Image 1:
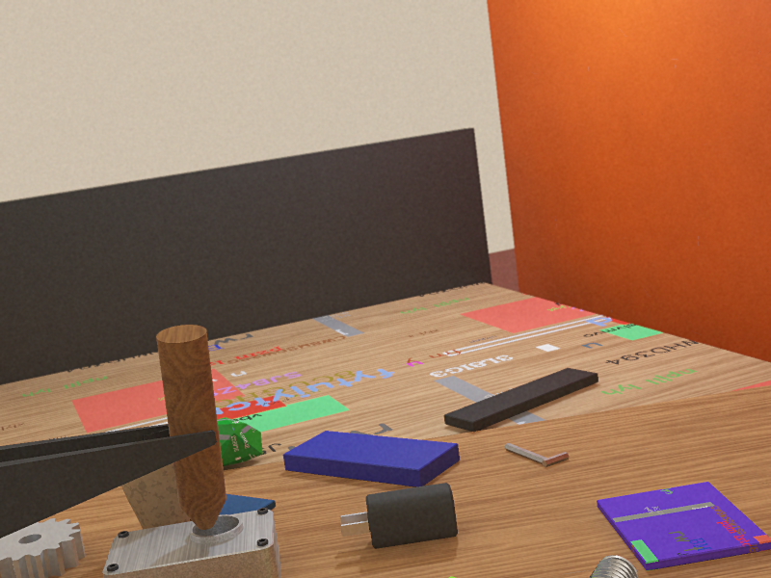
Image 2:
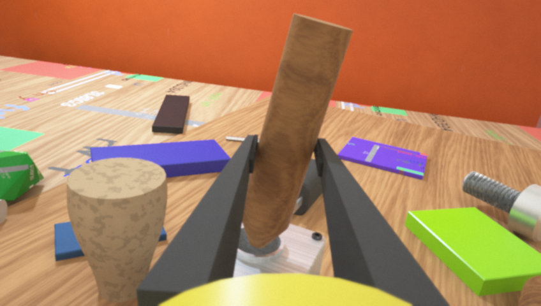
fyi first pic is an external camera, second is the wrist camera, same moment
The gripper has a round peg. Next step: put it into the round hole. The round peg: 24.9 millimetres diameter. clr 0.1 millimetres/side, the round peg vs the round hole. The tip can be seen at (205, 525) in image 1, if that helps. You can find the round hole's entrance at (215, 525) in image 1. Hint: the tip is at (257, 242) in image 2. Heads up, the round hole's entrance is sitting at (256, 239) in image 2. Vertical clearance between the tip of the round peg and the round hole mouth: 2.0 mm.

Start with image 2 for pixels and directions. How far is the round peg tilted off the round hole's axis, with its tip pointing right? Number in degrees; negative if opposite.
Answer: -9
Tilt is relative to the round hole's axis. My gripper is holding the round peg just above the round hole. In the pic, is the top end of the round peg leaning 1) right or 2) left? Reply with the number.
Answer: 1
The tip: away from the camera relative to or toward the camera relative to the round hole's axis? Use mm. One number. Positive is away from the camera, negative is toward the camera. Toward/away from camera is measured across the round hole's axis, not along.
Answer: -5
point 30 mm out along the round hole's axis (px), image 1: (206, 472)
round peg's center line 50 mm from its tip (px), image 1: (195, 440)
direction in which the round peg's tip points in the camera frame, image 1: [0.06, 0.94, 0.32]
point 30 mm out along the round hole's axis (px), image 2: (262, 188)
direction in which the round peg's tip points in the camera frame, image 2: [-0.25, 0.90, 0.36]
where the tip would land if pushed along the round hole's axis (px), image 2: (256, 245)
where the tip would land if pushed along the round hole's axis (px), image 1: (206, 528)
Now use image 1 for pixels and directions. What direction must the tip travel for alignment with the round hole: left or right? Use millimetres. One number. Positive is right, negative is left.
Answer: 5
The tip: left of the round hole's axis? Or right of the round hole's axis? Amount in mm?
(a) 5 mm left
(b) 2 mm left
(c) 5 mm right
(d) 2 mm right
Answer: a
